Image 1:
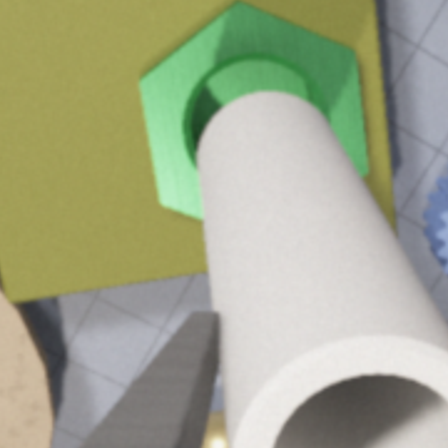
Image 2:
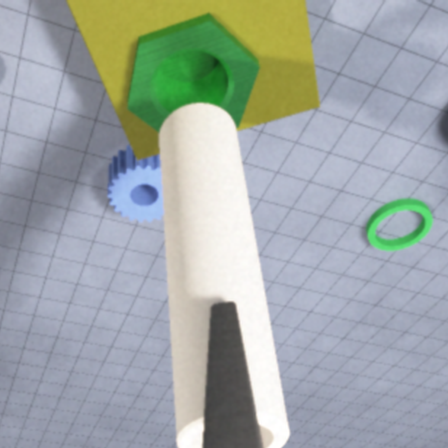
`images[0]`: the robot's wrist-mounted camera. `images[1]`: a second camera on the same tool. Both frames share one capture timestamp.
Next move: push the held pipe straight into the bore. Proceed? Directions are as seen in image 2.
Yes. It's lined up and straight, so slide it straight in.

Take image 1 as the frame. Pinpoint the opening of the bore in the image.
[257, 128]

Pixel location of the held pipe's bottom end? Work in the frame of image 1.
[269, 163]

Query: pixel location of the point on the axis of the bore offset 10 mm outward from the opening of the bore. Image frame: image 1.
[261, 141]

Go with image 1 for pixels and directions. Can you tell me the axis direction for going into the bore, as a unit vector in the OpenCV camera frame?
[-0.15, -0.40, 0.91]

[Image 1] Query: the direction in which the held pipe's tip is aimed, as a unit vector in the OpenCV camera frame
[-0.14, -0.39, 0.91]

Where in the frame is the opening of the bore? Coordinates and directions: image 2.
[191, 88]

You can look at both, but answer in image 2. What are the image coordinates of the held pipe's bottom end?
[197, 138]

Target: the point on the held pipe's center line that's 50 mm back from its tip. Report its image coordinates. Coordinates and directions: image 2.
[211, 258]

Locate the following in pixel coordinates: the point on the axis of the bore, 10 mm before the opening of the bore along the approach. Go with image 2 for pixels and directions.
[194, 107]

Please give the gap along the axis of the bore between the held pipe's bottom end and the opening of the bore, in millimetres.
25.7 mm

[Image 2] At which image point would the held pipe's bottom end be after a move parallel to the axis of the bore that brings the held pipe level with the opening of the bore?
[192, 88]

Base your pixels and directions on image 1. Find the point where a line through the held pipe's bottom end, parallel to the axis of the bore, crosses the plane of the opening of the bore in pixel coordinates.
[257, 128]
